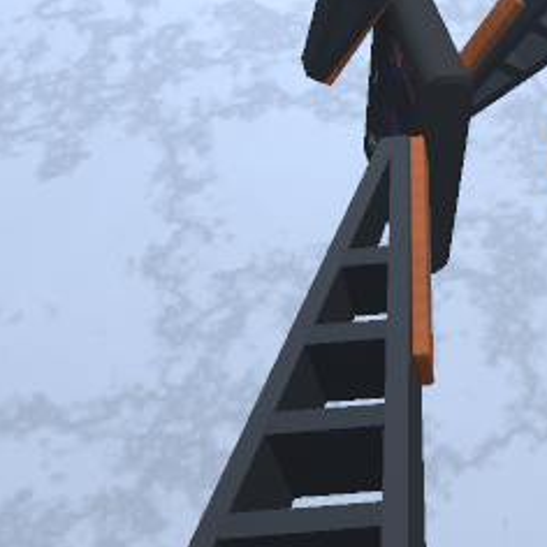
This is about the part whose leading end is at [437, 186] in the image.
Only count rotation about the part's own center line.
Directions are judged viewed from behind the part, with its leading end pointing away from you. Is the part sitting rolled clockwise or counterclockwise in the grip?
Clockwise
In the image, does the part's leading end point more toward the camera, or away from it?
Toward
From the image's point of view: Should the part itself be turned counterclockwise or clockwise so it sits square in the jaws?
Clockwise
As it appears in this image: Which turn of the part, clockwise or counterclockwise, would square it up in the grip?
Clockwise
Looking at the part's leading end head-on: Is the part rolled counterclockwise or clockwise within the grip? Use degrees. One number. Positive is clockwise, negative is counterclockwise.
-30
